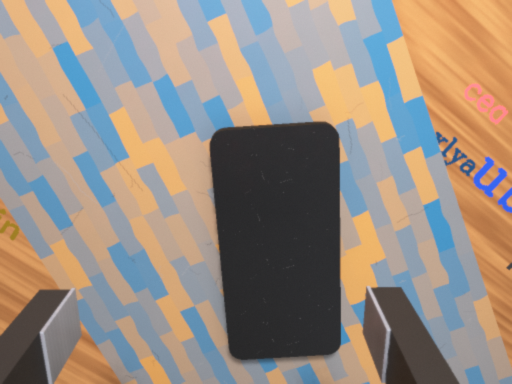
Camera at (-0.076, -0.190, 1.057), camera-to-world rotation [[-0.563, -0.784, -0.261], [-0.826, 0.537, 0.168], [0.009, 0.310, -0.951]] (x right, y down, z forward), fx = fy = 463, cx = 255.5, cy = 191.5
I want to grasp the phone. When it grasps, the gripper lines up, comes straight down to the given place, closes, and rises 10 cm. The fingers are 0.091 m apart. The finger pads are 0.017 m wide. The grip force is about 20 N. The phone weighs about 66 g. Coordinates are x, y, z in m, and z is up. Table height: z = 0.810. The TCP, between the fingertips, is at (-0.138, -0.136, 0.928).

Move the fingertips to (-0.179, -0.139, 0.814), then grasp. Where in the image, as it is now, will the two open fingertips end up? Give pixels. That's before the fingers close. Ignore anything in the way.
(199, 249) and (358, 248)

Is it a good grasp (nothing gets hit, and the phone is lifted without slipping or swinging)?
Yes.
